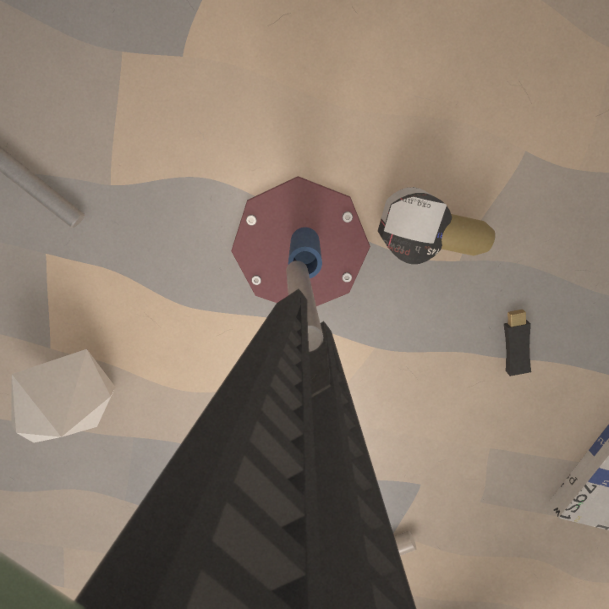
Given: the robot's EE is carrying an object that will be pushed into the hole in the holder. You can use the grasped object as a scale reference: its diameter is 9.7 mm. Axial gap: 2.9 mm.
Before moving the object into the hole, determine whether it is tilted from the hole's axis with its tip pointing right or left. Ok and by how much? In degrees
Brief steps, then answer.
Tip at (296, 270)
20 mm back along its center line: (299, 287)
If it were straight, that would be at (296, 286)
The difference has a component of 3.6 px right
At about 2.45 px/mm, that's 3.6 / 2.45 = 1.5 mm
Its tail end leans asin(1.5 / 20) = 4° that way, so its tip points left
So: left, 4°

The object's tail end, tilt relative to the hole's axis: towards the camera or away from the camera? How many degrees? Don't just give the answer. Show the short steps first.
If it were straight, the object would be seen about 19° from end-on
It's seen about 21° from end-on
Its tail end leans 21 - 19 = 2° away from the camera, so its tip points towards the camera
So: away, 2°

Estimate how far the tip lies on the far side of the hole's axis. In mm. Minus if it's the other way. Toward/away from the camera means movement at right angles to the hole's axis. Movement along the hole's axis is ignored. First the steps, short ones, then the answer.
Tip at (296, 270), hole at (305, 263)
Gap along the axis ≈ 2.9 mm
Pushed straight in, it lands at (296, 268)
Its miss has a component of 5.4 px away from the camera
Scale that way ≈ 2.08 px/mm
Offset = 5.4 / 2.08 = 2.6 mm
So: 2.6

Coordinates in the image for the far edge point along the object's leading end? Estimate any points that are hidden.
(296, 279)

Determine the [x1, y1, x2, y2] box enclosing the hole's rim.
[292, 251, 317, 274]

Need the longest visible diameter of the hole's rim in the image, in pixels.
25 px

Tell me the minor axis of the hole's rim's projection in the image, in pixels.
24 px

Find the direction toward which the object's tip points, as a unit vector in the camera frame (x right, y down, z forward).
[-0.07, -0.42, 0.90]

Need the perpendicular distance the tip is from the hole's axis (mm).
4.5 mm
